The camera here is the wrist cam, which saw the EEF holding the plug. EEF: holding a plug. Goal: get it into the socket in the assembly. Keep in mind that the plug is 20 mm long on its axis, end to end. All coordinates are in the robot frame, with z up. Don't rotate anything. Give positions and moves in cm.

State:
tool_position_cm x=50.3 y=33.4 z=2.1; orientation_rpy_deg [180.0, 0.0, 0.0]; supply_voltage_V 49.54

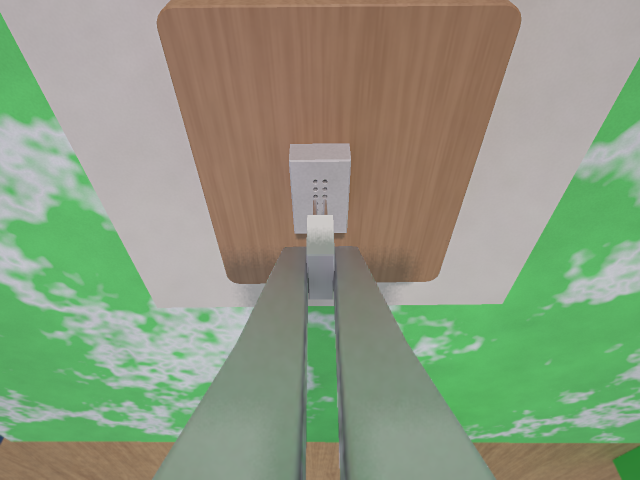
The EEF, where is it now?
x=50.3 y=33.4 z=2.1
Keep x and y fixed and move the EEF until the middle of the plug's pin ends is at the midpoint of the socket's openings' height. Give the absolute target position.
x=50.3 y=33.4 z=1.3
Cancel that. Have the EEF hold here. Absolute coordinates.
x=50.3 y=33.4 z=2.1
